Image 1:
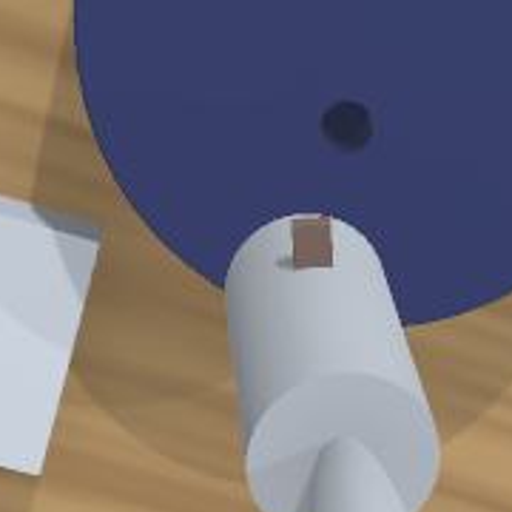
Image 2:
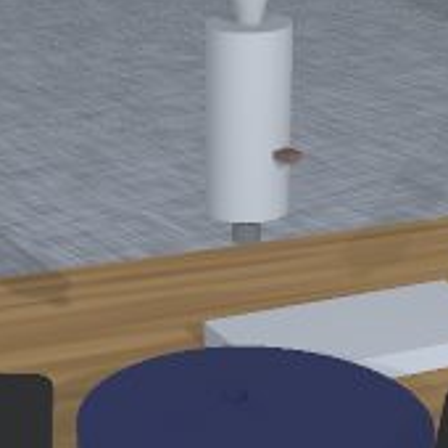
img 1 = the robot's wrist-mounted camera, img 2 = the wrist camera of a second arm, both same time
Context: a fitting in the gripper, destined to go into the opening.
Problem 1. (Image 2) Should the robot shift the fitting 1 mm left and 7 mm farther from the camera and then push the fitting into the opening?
No. That move goes the wrong way. Tilt the fitting's rear end 2° farther from the camera, pivoting on its leading end. Move the fitting 1 mm left and 7 mm closer to the camera. Then guide it straight in.
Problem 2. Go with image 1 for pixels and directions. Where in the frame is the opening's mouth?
(346, 127)
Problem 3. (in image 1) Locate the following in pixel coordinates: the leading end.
(299, 268)
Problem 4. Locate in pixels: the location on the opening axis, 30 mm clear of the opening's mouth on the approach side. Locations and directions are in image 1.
(370, 236)
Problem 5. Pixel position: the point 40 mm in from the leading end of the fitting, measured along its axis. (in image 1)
(347, 480)
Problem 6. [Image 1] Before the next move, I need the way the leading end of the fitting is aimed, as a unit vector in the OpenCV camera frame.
[-0.08, -0.58, 0.81]
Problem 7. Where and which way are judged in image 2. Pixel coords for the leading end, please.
(246, 240)
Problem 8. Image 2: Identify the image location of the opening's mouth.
(234, 395)
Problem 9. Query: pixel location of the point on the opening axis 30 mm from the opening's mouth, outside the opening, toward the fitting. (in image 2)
(239, 234)
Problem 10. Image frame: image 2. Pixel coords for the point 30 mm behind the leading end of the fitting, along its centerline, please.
(248, 67)
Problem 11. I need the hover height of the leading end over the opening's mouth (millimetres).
26 mm
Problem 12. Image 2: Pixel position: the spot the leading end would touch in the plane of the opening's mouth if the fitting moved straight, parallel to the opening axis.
(241, 378)
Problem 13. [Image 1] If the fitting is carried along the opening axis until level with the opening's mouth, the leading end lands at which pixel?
(287, 169)
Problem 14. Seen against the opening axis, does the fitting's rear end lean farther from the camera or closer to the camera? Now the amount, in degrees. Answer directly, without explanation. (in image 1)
0°
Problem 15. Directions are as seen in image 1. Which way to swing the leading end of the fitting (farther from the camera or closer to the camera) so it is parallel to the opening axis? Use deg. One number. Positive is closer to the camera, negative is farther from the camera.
0
